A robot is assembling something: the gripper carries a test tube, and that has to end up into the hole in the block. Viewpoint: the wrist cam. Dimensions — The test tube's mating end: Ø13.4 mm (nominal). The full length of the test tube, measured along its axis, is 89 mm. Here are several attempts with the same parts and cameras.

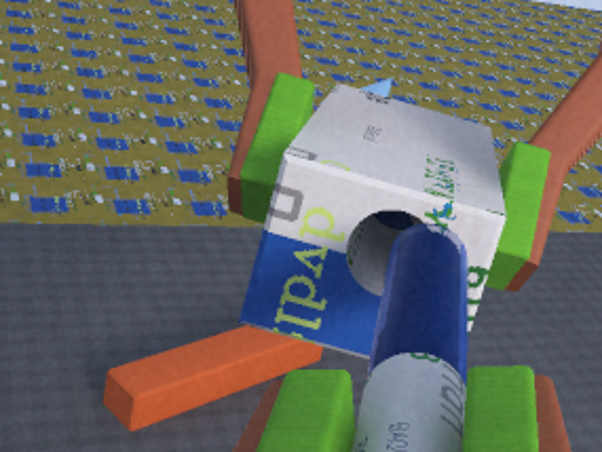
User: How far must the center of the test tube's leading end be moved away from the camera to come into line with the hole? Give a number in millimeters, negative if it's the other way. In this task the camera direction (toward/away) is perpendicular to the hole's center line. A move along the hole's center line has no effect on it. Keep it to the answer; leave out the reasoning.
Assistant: 2

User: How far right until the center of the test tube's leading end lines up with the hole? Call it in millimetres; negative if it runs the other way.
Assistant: -6
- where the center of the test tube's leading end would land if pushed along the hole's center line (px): (429, 248)
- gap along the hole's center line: 5 mm

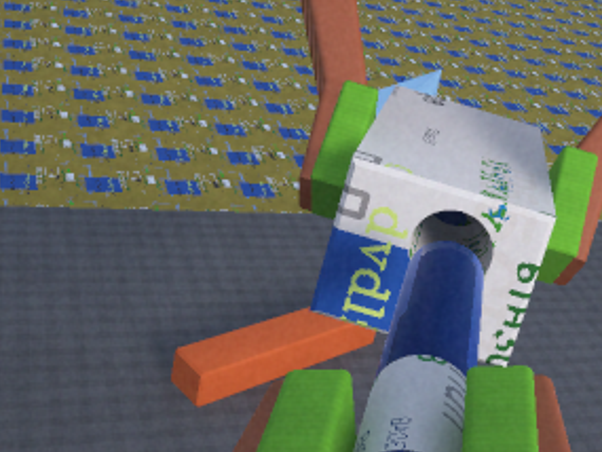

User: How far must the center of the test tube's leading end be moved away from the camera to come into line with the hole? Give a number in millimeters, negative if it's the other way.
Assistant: 2
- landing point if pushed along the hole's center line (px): (451, 238)
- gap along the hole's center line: 19 mm
